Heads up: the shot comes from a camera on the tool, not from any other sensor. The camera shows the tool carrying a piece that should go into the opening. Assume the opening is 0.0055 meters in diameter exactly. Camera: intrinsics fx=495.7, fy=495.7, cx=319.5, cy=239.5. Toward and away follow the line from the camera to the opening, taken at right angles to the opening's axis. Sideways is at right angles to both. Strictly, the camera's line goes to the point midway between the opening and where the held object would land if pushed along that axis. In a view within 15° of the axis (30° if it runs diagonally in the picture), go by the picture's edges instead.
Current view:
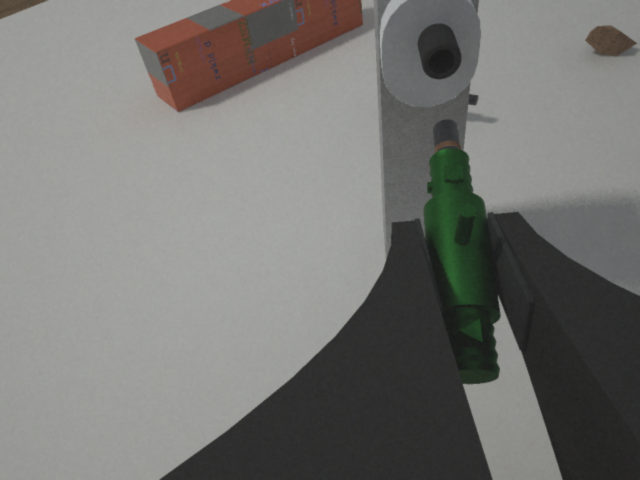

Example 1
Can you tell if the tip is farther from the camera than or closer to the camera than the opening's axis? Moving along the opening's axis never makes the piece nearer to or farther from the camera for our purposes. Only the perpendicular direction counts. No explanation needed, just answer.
farther

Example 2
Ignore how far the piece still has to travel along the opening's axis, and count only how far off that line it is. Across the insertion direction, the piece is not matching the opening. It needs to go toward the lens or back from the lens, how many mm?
Toward the lens, 7.4 mm.

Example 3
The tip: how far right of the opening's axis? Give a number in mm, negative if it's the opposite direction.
-2.7

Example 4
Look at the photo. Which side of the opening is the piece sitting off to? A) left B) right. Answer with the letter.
A

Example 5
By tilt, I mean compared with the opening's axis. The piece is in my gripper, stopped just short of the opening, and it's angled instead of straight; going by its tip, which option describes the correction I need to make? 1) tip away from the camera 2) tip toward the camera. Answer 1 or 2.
1

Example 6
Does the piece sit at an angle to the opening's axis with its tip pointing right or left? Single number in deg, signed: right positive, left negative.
6.1

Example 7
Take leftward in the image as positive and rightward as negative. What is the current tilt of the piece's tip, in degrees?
-6.1°
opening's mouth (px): [442, 62]
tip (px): [445, 127]
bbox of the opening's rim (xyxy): [428, 49, 455, 74]
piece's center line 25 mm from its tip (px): [455, 229]
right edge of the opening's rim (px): [454, 57]
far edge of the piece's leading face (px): [448, 135]
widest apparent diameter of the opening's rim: 27 px
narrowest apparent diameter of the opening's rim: 23 px
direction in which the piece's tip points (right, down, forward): [0.05, -0.86, 0.51]
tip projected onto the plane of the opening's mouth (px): [437, 95]
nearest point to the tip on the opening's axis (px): [451, 93]
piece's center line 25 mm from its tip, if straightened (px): [465, 209]
